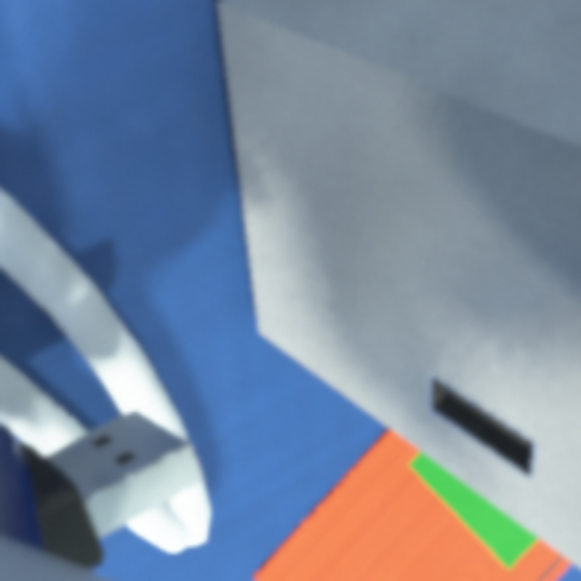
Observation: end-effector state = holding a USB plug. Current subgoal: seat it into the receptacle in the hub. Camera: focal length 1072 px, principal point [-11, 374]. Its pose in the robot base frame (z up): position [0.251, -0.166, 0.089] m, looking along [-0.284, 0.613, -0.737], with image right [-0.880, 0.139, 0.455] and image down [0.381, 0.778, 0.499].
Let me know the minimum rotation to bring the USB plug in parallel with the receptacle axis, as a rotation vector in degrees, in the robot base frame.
[0, -2, 1]
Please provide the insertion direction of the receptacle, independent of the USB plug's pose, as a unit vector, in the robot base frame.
[-0.99, -0.13, 0.00]
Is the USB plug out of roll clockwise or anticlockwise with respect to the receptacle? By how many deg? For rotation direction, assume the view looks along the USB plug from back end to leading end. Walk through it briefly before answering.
Across its leading end, its midline runs from [162, 423] to [175, 461]
Matched to the receptacle, that would run from [166, 426] to [171, 457]
So it's rolled about 19° anticlockwise
Answer: anticlockwise, 19°
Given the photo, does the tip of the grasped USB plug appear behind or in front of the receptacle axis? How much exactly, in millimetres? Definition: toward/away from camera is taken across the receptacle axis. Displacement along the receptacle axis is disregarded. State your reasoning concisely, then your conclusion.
Leading end at [169, 442], receptacle at [480, 424]
Gap along the axis ≈ 25.1 mm
Pushed straight in, it lands at [366, 323]
Its miss has a component of 33.0 px away from the viewer
Scale that way ≈ 5.3 px/mm
Offset = 33.0 / 5.3 = 6.2 mm
Answer: behind, 6.2 mm
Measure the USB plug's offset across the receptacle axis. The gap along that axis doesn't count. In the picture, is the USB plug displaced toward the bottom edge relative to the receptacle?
No
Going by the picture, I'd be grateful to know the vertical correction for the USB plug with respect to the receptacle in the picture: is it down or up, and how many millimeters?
Down, 14.3 mm
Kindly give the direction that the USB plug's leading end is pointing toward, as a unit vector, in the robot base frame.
[-0.99, -0.11, 0.04]
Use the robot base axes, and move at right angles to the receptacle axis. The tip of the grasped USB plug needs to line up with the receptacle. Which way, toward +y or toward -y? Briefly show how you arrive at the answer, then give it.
Move toward the bottom of the picture ≈ 14.3 mm, along [-0.08, 0.59, 0.80]
Move away from the viewer ≈ -6.2 mm, along [-0.11, 0.79, -0.60]
y: 14.3 × 0.59 + -6.2 × 0.79 = 3.5 mm
Answer: +y
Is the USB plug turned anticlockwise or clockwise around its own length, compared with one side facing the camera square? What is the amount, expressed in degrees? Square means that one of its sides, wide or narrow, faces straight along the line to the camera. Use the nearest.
clockwise, 30°
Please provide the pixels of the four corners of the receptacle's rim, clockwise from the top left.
[431, 374], [534, 442], [531, 477], [431, 408]
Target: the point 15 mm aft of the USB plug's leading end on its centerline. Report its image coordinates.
[38, 512]
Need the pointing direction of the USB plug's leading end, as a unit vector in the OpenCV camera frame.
[0.88, -0.44, 0.18]
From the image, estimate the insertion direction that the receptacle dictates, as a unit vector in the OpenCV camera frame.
[0.85, -0.48, 0.20]
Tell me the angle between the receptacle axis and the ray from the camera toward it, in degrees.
59°
